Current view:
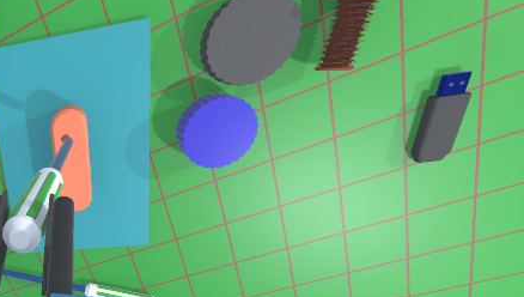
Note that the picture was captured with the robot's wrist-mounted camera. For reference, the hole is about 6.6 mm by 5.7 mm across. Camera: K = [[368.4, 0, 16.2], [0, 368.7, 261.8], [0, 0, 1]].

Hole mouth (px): [65, 139]
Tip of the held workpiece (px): [68, 141]
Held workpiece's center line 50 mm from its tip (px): [58, 161]
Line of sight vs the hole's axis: 11°
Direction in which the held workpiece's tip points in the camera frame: [0.23, -0.49, 0.84]
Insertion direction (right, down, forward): [0.16, -0.49, 0.86]
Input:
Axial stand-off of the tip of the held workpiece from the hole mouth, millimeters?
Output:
Unclear from nearly end-on: roughly 5 to 33 mm. A look from the side would settle it.
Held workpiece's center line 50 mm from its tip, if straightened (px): [64, 160]
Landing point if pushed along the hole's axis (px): [69, 137]
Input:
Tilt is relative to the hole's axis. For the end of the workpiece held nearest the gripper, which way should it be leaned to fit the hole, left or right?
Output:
right
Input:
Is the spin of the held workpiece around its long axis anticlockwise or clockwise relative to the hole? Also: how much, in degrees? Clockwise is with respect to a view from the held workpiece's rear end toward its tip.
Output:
Can't tell exactly from this view: somewhere between 17° clockwise and 14° anticlockwise. A closer look or another angle would help.
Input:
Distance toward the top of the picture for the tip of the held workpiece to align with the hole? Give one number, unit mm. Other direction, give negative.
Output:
-1
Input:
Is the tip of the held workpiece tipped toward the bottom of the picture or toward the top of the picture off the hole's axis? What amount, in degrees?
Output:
Up, 1°
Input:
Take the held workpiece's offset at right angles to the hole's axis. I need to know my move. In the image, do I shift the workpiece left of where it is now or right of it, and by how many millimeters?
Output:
Left of it, 3 mm
